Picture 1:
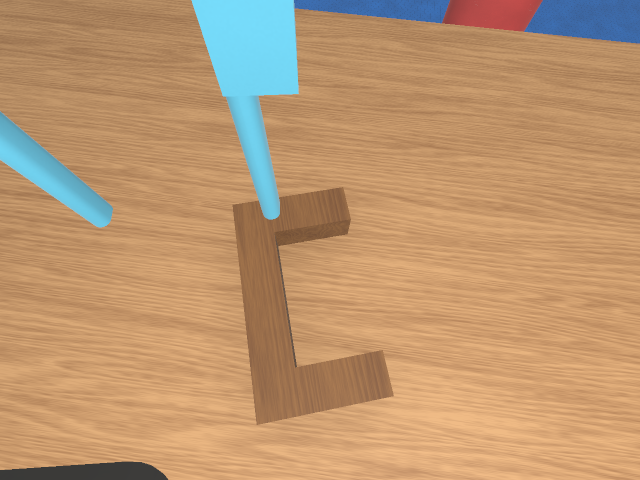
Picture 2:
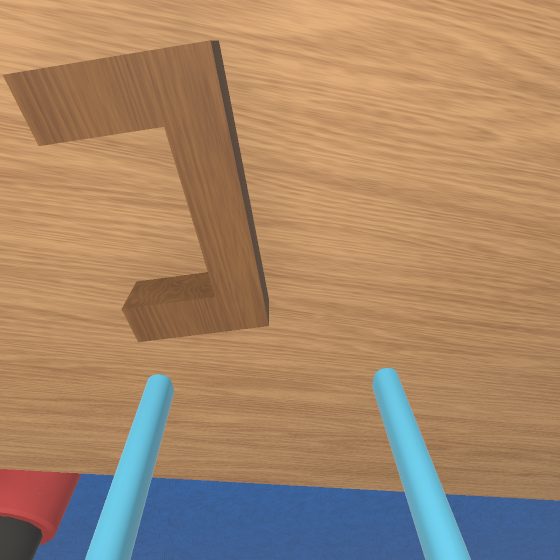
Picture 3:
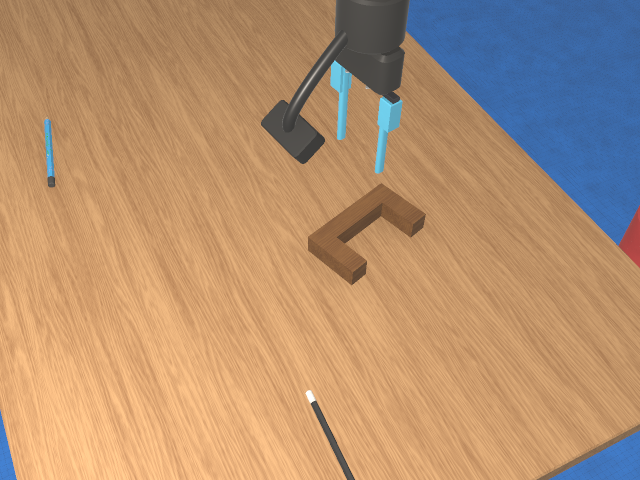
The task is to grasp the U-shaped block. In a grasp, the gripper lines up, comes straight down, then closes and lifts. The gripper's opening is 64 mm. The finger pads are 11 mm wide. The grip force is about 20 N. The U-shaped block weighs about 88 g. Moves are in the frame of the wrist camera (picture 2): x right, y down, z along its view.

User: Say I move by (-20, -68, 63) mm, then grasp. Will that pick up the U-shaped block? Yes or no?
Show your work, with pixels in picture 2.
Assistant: Open fingertips: (173, 211) and (300, 208)
Their height above the table: 5 mm
Way in: clear.
The fingers overlap it by 20 mm from their tips.
Width at the pads: 24 mm
Once gripped, the pads press on it about 5° from head-on.
Weight: about 88 g
Center of mass: (190, 214), 16 mm horizontally from the middle of where it's gripped
The pads can hold that.
Answer: Yes
